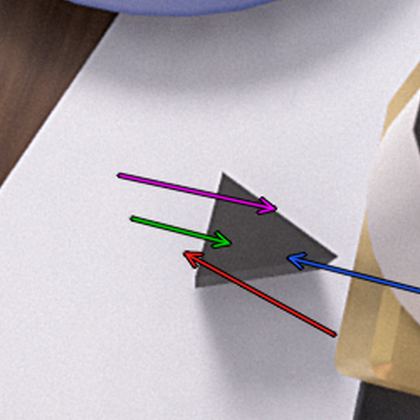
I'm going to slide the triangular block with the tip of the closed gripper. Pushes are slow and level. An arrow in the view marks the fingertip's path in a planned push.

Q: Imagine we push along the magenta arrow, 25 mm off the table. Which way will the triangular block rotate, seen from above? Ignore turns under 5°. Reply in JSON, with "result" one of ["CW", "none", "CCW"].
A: {"result": "CW"}
